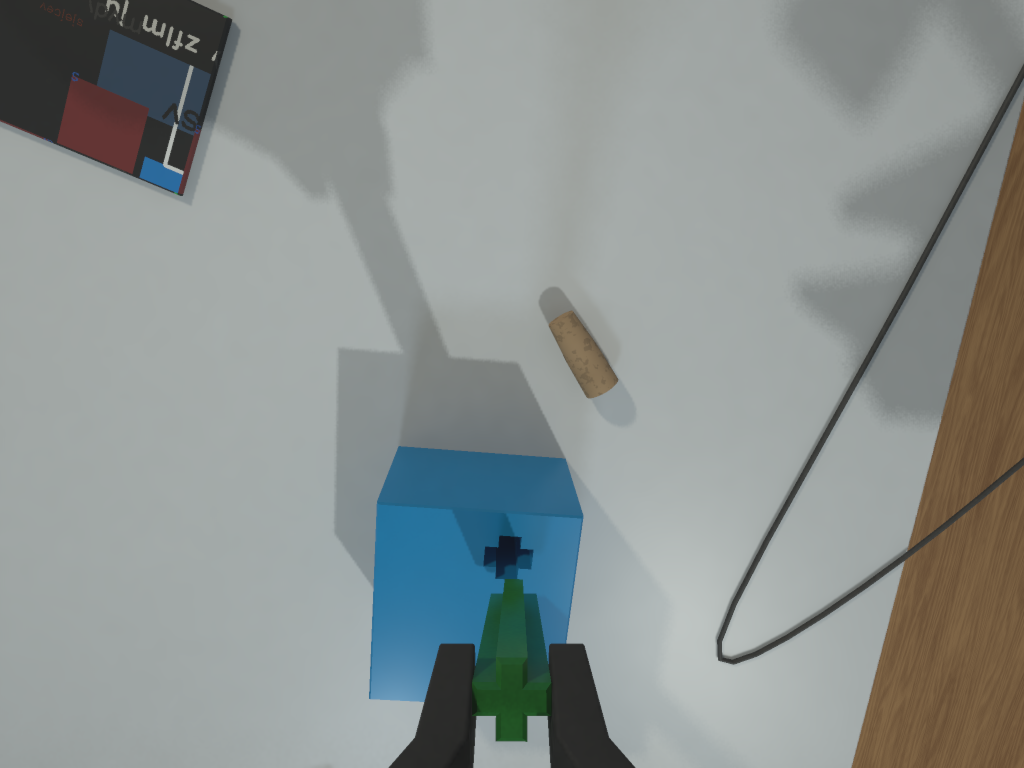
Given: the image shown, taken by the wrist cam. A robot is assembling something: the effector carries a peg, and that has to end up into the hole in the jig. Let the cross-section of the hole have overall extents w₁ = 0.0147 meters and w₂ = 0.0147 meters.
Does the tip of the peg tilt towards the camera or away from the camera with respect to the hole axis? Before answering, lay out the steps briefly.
Tip at (513,602)
50 mm back along its center line: (512,650)
If it were straight, that would be at (522,742)
The difference has a component of 77.8 px towards the camera
At about 3.88 px/mm, that's 77.8 / 3.88 = 20.1 mm
Its back end leans asin(20.1 / 50) = 24° that way, so its tip points away from the camera
Answer: Away

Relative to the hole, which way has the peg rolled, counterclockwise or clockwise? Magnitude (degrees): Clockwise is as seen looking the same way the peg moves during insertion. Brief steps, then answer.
Across its tip, its midline runs from (494,602) to (533,602)
Matched to the hole, that would run from (494,600) to (533,603)
So it's rolled about 5° counterclockwise
Answer: 5° counterclockwise

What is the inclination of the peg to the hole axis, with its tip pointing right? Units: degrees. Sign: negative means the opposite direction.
1

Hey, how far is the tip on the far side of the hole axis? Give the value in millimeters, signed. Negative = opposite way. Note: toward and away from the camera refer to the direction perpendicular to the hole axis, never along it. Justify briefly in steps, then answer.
Tip at (513,602), hole at (508,558)
Gap along the axis ≈ 9.4 mm
Pushed straight in, it lands at (512,583)
Its miss has a component of 25.8 px away from the camera
Scale that way ≈ 2.9 px/mm
Offset = 25.8 / 2.9 = 8.9 mm
Answer: 8.9
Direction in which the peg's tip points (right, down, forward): [0.01, 0.14, 0.99]
